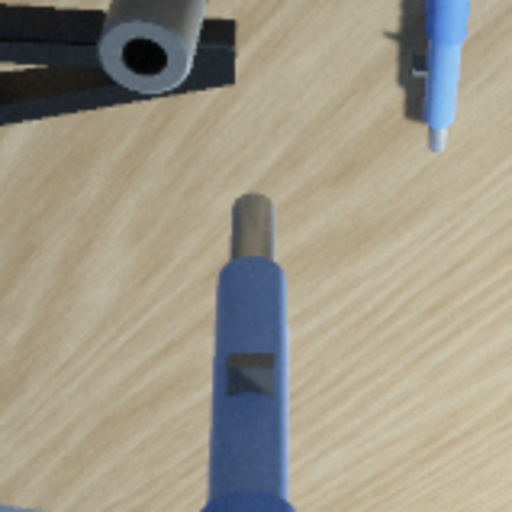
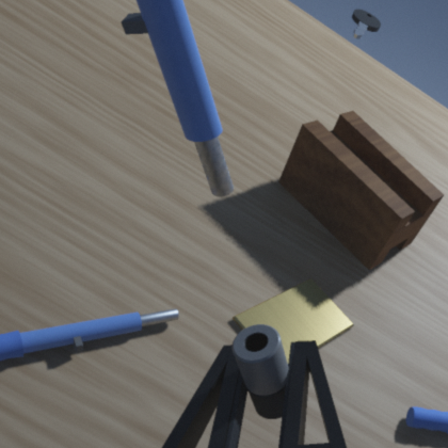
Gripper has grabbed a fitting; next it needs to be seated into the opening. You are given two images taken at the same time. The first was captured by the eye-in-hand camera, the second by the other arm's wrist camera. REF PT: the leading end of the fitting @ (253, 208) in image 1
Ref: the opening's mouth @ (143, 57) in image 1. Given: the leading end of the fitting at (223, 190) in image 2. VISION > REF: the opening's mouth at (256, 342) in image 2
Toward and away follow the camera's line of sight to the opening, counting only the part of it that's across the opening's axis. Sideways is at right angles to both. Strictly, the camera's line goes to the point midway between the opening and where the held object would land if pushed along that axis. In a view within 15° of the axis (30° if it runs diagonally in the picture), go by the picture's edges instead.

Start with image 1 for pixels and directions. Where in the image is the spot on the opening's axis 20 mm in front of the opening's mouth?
(111, 169)

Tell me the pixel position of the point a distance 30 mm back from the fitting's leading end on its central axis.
(249, 419)

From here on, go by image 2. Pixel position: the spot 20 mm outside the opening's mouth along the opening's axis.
(233, 274)

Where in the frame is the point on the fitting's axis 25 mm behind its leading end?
(176, 51)

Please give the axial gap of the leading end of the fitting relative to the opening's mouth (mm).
27 mm

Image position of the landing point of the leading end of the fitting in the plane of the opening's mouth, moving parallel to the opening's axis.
(252, 289)

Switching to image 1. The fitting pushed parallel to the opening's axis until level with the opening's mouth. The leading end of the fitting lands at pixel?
(281, 52)

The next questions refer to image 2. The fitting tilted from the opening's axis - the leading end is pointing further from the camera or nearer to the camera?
nearer

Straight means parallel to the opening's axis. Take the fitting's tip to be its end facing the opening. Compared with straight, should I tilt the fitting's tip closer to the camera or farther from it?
Farther from the camera.

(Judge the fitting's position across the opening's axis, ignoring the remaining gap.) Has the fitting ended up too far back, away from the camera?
Yes

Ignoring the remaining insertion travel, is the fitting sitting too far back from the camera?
Yes.

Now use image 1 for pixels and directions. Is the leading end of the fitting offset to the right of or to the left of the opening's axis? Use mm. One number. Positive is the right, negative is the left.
13

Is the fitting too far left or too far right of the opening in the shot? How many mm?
Right, 13 mm
